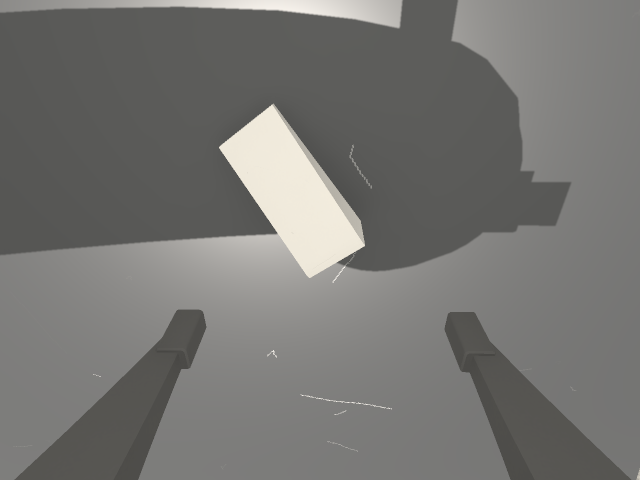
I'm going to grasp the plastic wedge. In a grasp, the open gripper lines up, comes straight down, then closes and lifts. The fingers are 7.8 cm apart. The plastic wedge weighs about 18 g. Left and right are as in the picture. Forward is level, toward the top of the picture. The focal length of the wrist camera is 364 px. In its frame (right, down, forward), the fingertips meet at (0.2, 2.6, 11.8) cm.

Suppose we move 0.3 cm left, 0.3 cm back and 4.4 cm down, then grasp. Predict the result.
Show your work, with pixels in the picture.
Open fingertips: (228, 254) and (407, 255)
Their height above the table: 0.9 cm
Way in: clear.
The fingers overlap it by 1.2 cm from their tips.
They meet a corner or a slope.
That's too steep for friction to hold.
Answer: It slips out as the fingers close.
